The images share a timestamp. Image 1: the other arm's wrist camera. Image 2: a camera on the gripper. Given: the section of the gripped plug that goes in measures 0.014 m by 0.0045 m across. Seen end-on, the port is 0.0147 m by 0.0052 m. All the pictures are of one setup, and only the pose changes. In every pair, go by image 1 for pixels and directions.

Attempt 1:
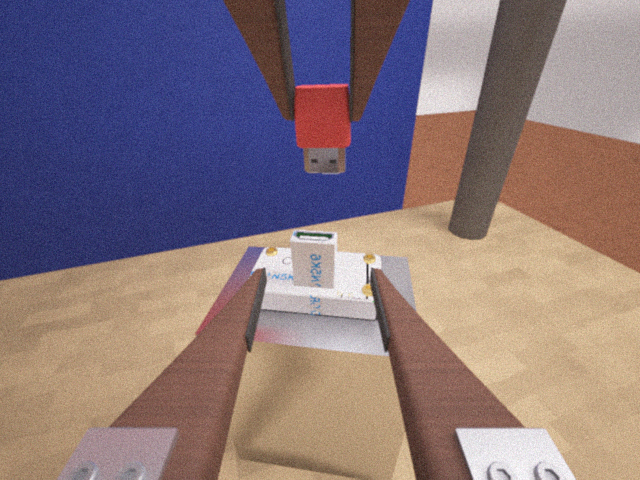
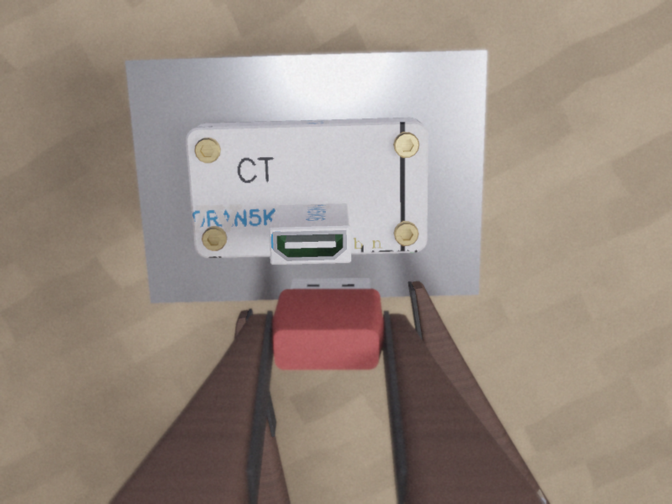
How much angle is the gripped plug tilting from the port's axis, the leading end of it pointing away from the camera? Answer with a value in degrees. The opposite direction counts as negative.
0
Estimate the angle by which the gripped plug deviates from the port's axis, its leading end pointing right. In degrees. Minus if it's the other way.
2
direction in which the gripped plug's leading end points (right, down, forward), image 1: [0.04, 0.84, 0.54]

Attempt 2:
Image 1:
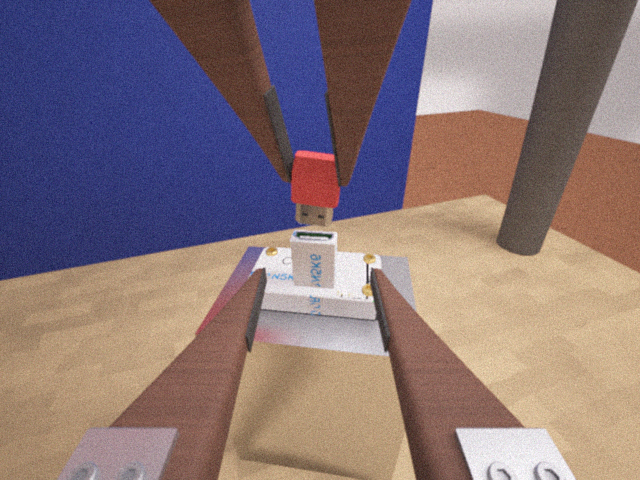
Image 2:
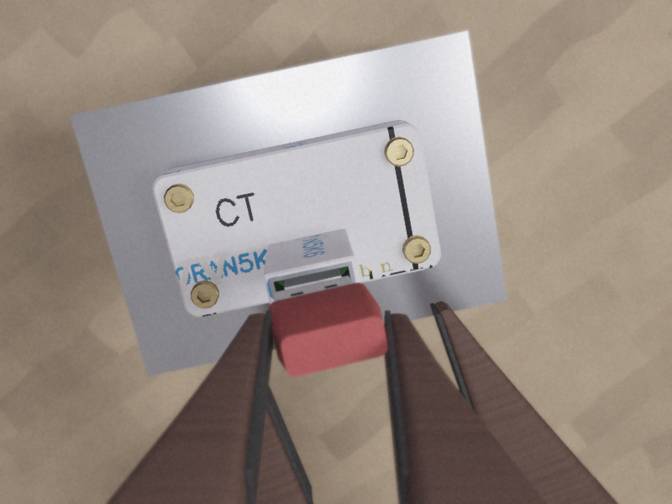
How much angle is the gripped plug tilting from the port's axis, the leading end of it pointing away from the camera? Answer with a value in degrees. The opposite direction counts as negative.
0
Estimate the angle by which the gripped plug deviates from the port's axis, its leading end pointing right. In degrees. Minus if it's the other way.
-6
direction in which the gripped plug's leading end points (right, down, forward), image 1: [-0.08, 0.84, 0.54]

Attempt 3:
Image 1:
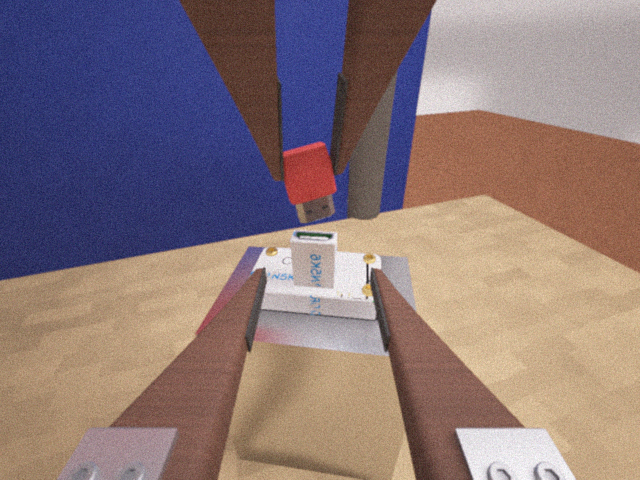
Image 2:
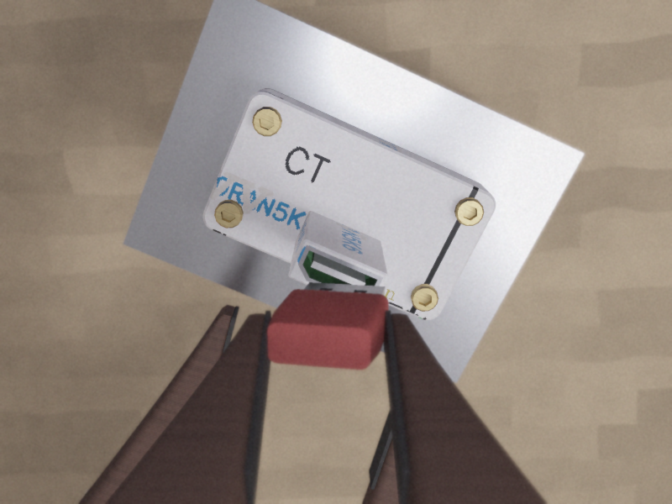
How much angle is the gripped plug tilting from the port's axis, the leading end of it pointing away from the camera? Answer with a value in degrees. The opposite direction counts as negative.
-2
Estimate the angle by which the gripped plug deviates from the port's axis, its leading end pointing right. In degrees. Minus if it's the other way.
10
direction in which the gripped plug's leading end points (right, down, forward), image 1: [0.20, 0.84, 0.51]

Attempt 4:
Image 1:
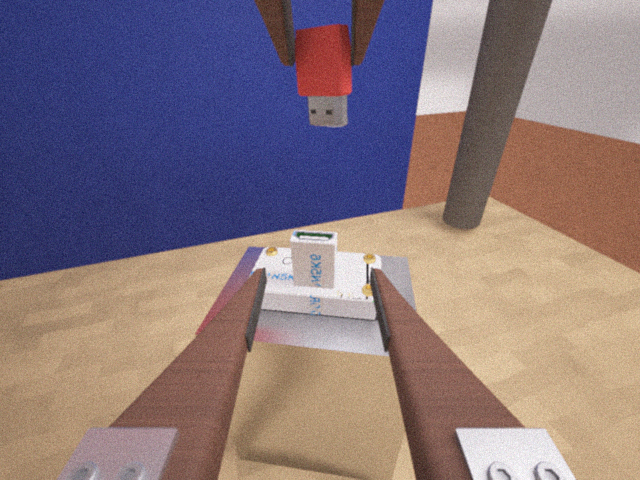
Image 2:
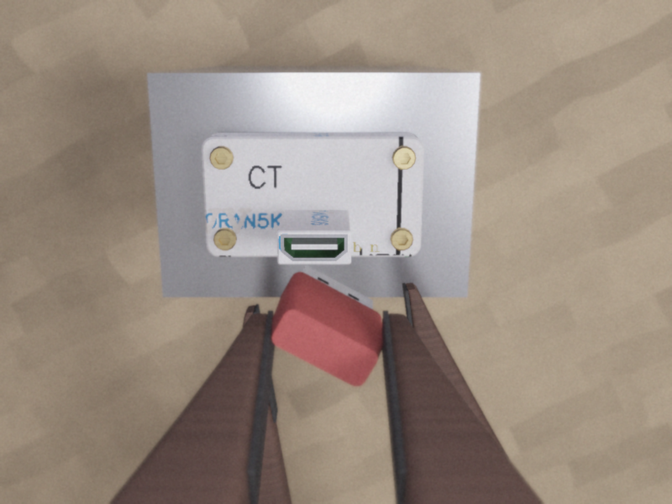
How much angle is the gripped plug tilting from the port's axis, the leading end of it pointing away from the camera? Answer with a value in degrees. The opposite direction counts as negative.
-1
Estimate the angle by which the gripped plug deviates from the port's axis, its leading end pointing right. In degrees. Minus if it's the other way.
3
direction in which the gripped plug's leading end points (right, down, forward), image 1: [0.06, 0.85, 0.52]
